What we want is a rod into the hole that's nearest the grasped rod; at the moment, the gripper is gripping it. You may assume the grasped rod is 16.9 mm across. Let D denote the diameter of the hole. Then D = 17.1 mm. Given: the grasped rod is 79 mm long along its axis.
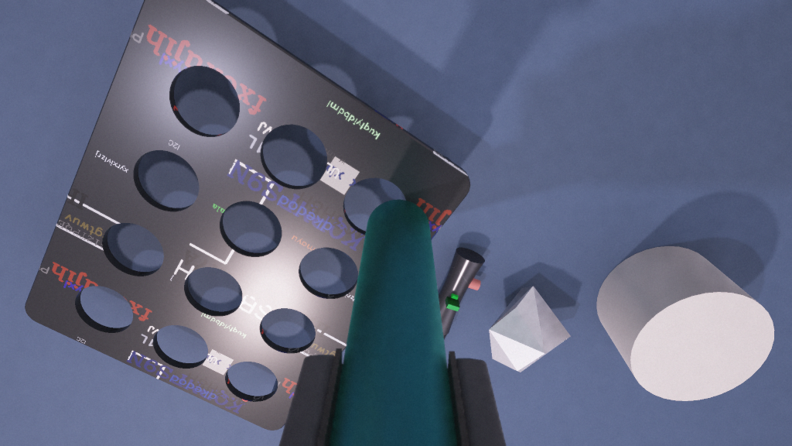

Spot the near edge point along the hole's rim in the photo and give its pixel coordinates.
(377, 178)
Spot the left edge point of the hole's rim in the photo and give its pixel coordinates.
(343, 205)
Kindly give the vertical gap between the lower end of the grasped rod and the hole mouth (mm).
1.0 mm
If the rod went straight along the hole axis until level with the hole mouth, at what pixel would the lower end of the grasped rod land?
(398, 227)
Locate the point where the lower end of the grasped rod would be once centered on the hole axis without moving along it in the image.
(374, 209)
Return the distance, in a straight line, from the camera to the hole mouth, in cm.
12.4 cm
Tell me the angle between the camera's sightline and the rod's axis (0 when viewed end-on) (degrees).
24.7°
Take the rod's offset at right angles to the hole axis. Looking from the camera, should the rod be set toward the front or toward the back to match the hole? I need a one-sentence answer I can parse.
It should be set toward the front.
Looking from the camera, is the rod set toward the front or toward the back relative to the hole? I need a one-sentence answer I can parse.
It is set toward the back.
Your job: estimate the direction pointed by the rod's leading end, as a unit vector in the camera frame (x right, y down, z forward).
[0.01, -0.41, 0.91]
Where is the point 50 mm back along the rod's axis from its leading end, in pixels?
(395, 350)
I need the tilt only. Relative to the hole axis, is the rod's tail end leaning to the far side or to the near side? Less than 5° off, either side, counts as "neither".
neither
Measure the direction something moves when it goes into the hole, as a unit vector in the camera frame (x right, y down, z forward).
[0.02, -0.42, 0.91]
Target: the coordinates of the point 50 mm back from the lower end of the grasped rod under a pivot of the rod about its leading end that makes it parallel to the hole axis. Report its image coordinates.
(393, 354)
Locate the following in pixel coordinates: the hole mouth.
(375, 208)
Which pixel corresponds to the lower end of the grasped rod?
(398, 228)
